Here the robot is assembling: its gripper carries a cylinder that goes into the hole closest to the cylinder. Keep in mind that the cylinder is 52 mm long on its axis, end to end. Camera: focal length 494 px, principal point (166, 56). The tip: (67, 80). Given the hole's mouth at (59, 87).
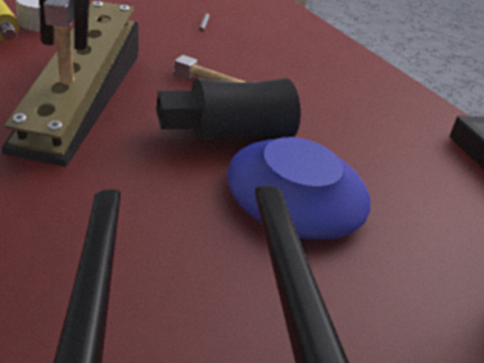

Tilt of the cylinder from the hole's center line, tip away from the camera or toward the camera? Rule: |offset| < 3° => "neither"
neither
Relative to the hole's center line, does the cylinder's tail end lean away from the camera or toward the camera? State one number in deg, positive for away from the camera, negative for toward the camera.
0
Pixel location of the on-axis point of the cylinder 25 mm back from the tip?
(63, 44)
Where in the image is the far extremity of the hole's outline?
(59, 82)
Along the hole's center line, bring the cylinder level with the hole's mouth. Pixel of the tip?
(67, 82)
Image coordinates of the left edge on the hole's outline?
(50, 88)
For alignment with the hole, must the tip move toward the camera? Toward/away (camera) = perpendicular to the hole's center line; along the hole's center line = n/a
Yes
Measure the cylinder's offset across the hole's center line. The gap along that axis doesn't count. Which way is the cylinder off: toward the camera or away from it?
Away from the camera, 3.3 mm.
